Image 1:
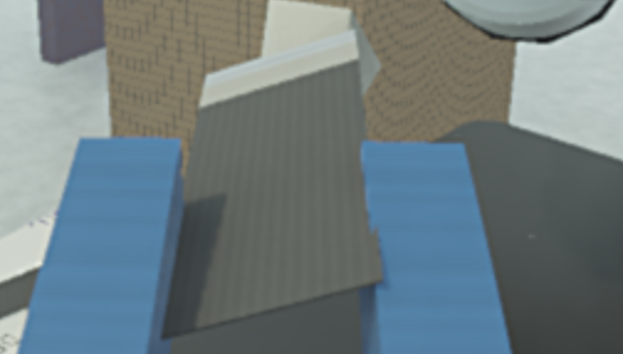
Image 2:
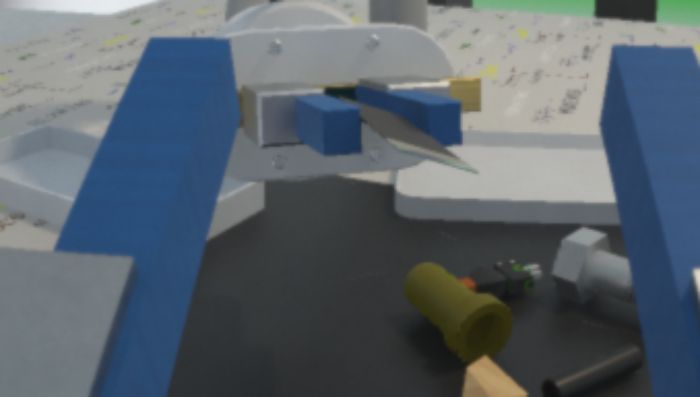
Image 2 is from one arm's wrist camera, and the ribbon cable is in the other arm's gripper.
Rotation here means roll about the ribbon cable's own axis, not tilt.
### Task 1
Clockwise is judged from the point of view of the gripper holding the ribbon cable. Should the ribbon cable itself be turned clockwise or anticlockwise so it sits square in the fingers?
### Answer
clockwise
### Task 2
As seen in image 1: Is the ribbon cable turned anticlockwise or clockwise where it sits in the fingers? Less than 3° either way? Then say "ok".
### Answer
anticlockwise
